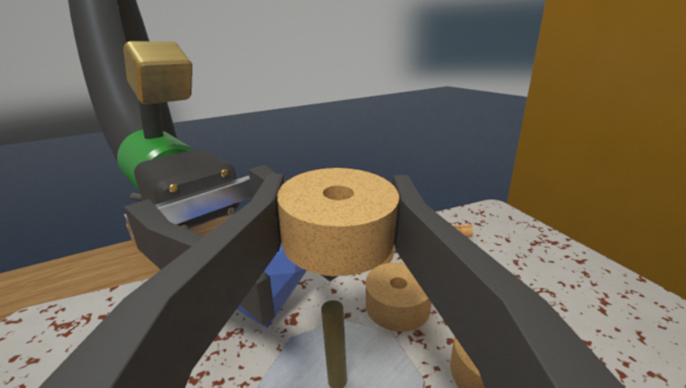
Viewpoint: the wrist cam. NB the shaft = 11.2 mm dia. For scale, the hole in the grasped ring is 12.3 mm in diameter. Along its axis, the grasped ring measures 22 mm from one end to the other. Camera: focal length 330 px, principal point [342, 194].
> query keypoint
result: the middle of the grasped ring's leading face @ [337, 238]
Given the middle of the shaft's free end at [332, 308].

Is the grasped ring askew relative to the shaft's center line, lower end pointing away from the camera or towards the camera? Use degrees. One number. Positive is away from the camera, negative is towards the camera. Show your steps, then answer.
If it were straight, the grasped ring would be seen about 57° from end-on
It's seen about 54° from end-on
Its top leans 57 - 54 = 3° towards the camera, so its lower end points away from the camera
So: 3

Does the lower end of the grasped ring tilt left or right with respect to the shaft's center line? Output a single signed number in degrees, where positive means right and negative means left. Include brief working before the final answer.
Lower end at [337, 238]
20 mm back along its center line: [338, 196]
If it were straight, that would be at [335, 195]
The difference has a component of 2.7 px right
At about 2.52 px/mm, that's 2.7 / 2.52 = 1.1 mm
Its top leans asin(1.1 / 20) = 3° that way, so its lower end points left
So: -3

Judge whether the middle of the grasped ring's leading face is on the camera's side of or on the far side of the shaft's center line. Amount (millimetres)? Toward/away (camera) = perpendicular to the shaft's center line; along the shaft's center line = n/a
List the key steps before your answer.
Lower end at [337, 238], shaft at [332, 308]
Gap along the axis ≈ 45.2 mm
Pushed straight on, it lands at [342, 317]
Its miss has a component of 10.1 px towards the camera
Scale that way ≈ 1.53 px/mm
Offset = 10.1 / 1.53 = 6.6 mm
So: camera's side, 6.6 mm

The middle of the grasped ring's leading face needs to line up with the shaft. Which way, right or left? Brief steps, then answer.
Lower end at [337, 238], shaft at [332, 308]
Gap along the axis ≈ 45.2 mm
Pushed straight on, it lands at [342, 317]
Its miss has a component of 9.5 px right
Scale that way ≈ 2.04 px/mm
Offset = 9.5 / 2.04 = 4.7 mm
So: left

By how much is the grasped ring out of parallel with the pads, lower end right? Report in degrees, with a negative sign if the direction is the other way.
0

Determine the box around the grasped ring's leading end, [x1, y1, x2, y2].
[281, 209, 393, 276]

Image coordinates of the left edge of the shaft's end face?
[321, 309]

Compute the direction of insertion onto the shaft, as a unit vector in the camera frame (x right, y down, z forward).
[0.04, 0.90, 0.43]

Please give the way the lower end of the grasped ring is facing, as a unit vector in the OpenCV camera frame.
[-0.02, 0.88, 0.48]

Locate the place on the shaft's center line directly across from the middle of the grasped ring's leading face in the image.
[326, 230]
